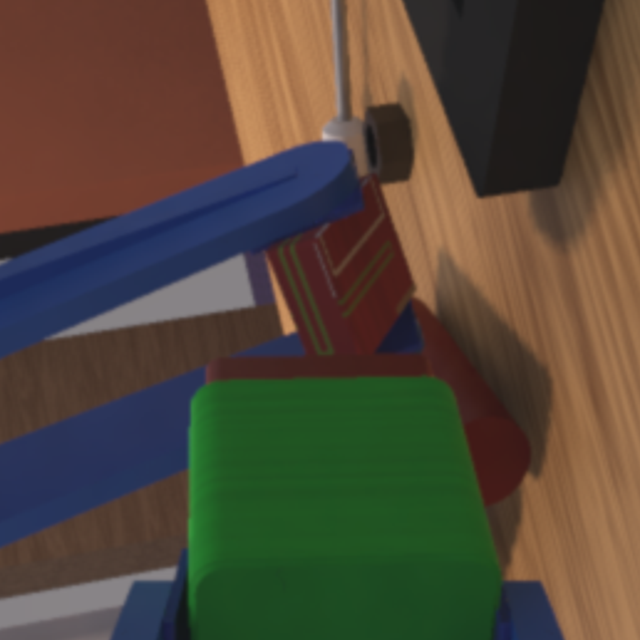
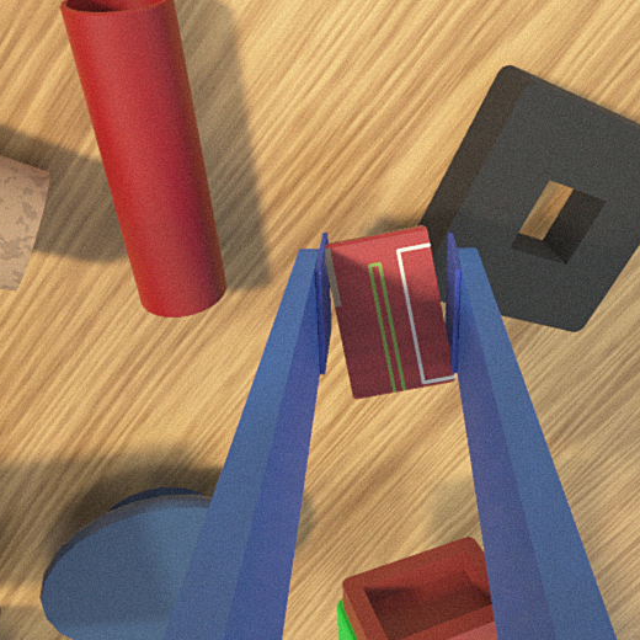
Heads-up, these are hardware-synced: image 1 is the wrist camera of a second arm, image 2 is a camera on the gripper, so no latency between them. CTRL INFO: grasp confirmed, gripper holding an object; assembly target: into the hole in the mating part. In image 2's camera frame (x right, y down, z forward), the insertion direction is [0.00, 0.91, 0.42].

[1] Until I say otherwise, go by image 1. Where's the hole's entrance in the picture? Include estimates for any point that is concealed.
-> [317, 493]
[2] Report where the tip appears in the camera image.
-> [315, 309]
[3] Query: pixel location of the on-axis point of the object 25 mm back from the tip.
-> [365, 247]
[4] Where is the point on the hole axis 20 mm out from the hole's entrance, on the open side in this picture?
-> [307, 402]
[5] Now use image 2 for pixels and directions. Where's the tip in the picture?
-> [404, 385]
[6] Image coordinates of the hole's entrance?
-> [430, 594]
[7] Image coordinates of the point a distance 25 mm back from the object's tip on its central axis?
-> [379, 258]
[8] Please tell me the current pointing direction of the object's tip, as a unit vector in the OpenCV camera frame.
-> [0.19, 0.98, 0.10]
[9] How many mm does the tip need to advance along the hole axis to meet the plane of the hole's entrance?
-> 54.8 mm
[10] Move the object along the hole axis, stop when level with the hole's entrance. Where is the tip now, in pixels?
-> [403, 591]
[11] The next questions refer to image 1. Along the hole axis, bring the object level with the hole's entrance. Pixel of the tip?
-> [344, 531]
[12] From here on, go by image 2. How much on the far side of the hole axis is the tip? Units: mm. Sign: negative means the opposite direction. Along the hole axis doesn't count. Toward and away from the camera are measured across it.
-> 0.5
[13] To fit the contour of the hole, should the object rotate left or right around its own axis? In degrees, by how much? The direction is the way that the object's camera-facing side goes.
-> right, 23 degrees
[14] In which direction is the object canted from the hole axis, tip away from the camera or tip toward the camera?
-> toward
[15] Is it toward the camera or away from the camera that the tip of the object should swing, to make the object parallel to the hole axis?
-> away
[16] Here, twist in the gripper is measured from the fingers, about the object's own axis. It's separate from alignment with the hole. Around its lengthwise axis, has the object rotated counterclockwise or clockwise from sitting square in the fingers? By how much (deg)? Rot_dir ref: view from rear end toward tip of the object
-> clockwise, 2 degrees
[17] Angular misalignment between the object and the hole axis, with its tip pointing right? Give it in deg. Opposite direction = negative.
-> 12
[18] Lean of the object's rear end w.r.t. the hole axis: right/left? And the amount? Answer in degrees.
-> left, 12 degrees
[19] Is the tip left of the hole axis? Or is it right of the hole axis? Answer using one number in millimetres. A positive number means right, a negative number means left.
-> -6.0
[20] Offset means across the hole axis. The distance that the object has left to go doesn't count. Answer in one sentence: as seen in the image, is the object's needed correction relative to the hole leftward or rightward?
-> Its needed correction is rightward.
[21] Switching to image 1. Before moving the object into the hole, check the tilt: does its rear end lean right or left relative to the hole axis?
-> right
